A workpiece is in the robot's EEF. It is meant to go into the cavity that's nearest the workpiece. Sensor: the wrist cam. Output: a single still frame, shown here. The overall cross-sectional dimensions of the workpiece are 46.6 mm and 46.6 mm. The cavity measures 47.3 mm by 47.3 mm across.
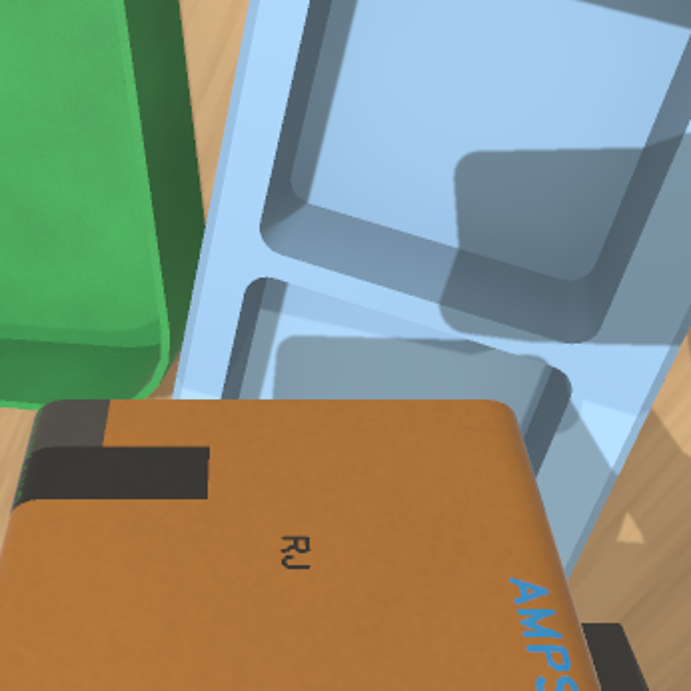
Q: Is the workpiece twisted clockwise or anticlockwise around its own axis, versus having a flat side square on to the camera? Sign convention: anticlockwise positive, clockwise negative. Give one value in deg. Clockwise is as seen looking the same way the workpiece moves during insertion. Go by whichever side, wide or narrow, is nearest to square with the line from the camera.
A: -1

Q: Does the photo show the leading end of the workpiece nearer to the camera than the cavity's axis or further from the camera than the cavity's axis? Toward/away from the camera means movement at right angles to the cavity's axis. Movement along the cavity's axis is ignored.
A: Nearer

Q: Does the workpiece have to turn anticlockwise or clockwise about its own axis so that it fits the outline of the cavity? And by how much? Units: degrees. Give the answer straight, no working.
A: Clockwise, 10°

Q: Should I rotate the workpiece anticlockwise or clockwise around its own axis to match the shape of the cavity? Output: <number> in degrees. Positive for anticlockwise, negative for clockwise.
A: -10

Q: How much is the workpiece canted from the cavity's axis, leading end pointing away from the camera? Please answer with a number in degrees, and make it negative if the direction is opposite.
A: -6

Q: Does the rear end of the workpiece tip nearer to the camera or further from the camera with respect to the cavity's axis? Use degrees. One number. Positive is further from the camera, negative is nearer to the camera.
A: 6

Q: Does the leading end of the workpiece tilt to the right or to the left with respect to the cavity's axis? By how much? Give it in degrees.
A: Left, 17°

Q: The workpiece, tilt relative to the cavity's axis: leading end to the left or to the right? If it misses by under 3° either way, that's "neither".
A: Left
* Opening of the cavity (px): x=368, y=450
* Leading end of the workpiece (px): x=272, y=554
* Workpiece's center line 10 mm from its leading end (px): x=274, y=639
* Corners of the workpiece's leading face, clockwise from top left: x=29, y=397, x=521, y=397, x=462, y=676, x=78, y=676
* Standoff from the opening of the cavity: 40 mm
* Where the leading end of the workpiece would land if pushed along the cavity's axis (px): x=342, y=358
